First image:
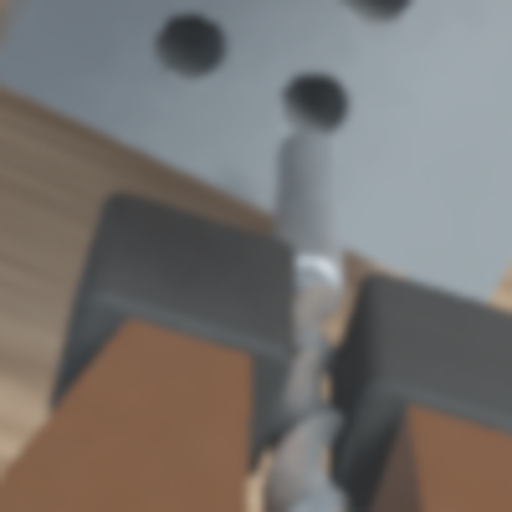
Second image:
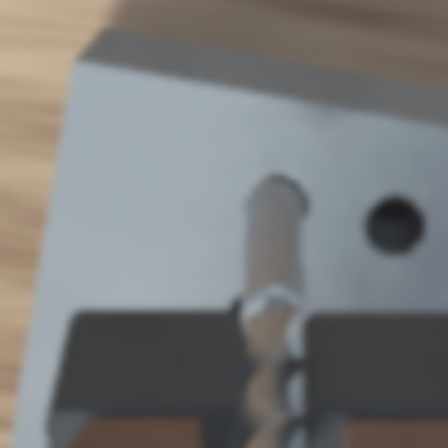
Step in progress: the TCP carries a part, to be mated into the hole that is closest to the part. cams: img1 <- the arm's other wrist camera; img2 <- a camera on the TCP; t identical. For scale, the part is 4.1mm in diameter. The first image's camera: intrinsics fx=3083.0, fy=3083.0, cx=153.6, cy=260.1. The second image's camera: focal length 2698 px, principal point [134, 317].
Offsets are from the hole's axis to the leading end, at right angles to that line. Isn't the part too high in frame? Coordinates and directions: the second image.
Yes
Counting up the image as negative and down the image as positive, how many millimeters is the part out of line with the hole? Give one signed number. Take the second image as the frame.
-1.2 mm
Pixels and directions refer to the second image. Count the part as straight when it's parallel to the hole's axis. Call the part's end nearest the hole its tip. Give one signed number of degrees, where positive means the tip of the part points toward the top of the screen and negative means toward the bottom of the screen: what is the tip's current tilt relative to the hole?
6
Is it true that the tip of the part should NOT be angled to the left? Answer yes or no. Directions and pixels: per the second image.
yes
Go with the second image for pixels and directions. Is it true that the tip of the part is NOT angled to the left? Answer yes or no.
no
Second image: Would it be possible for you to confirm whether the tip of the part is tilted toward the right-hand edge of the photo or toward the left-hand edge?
It is tilted toward the left-hand edge.
